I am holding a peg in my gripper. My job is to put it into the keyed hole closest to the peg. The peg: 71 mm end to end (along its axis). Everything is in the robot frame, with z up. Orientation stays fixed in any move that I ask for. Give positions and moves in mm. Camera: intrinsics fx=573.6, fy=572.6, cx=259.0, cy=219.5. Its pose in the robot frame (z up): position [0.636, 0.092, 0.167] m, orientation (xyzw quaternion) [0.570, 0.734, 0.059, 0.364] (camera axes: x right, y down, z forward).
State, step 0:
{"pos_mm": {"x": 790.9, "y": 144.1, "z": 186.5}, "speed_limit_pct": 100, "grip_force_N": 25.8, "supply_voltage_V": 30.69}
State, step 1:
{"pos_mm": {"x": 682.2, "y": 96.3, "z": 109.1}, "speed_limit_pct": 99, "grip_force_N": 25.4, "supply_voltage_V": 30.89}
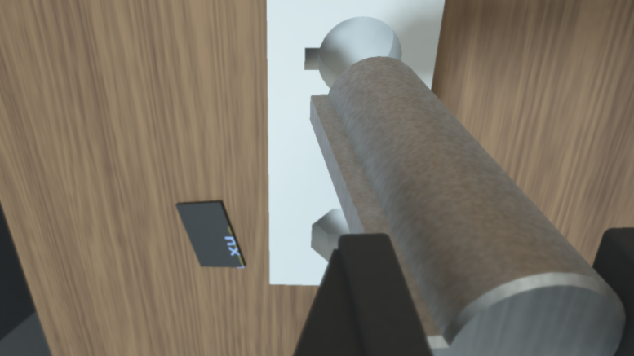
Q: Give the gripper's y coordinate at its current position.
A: 96.3
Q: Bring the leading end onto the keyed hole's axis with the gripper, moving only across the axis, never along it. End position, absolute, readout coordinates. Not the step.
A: {"x": 682.0, "y": 95.7, "z": 109.3}
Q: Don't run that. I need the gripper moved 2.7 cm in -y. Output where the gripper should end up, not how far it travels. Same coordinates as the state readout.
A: {"x": 682.2, "y": 69.3, "z": 109.1}
